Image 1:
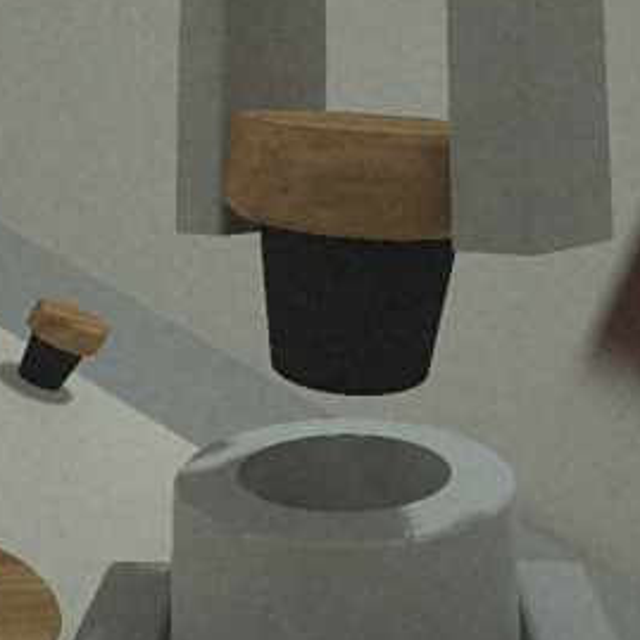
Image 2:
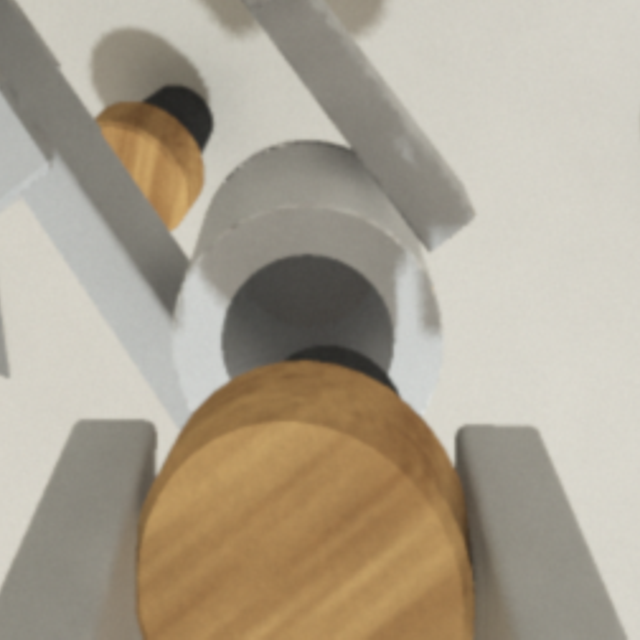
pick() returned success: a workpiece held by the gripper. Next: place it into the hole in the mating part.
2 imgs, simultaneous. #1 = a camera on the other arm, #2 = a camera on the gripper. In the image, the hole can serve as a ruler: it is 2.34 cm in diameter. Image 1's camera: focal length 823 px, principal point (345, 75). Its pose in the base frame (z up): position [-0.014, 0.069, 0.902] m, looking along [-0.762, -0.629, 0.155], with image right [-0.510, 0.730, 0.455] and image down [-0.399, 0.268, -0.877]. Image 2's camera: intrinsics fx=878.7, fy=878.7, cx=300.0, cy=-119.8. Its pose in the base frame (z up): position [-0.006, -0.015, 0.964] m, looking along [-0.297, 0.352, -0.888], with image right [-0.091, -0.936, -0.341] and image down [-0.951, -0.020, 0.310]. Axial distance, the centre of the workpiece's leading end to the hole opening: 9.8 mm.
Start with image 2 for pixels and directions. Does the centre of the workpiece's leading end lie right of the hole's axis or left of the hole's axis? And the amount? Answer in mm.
right, 2.9 mm

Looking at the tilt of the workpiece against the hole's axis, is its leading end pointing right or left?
right
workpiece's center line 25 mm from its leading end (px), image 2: (302, 564)
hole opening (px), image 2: (307, 341)
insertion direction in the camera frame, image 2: [0.01, 0.02, 1.00]
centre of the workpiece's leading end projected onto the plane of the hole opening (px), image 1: (350, 450)
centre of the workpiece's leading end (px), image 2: (331, 423)
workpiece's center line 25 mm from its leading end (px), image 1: (363, 153)
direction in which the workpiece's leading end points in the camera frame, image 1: [-0.07, 1.00, 0.02]
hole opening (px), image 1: (344, 468)
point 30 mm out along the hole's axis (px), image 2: (306, 493)

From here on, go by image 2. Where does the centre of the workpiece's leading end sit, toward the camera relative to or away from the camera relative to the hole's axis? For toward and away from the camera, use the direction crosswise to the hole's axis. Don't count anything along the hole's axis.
away

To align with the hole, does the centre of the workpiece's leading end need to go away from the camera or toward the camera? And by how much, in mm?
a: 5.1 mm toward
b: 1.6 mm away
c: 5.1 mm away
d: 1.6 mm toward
a

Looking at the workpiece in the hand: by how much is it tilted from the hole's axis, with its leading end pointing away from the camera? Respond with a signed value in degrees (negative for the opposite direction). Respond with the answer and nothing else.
+3

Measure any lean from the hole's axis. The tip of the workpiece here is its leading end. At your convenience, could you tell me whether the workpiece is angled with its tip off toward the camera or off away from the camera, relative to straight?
Away
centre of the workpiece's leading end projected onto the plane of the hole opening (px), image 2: (330, 379)
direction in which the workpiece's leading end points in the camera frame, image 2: [0.15, 0.07, 0.99]
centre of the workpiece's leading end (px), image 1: (349, 363)

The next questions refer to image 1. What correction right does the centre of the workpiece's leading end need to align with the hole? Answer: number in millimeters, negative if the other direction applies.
-0.7

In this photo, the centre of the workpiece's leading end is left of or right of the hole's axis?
right

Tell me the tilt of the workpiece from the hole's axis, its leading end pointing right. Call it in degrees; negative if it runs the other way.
-4

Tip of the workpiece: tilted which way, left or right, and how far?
4° to the left
